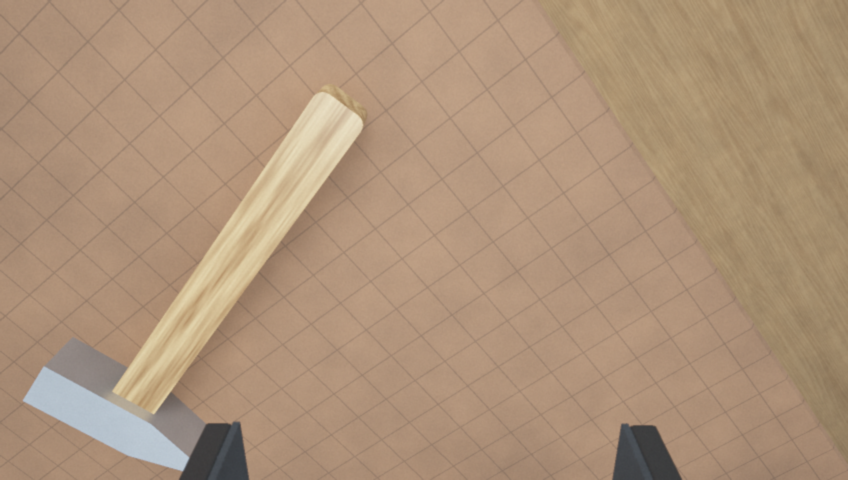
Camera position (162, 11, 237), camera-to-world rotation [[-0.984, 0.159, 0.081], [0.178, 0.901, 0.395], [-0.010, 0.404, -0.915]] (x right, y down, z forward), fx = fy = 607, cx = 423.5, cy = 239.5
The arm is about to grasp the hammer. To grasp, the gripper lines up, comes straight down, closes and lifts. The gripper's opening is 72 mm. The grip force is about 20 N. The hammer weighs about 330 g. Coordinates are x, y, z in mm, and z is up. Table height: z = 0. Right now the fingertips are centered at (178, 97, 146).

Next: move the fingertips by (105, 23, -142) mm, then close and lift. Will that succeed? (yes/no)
yes

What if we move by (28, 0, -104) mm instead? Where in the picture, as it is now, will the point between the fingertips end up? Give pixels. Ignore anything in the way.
(353, 257)

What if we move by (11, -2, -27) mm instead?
(381, 377)
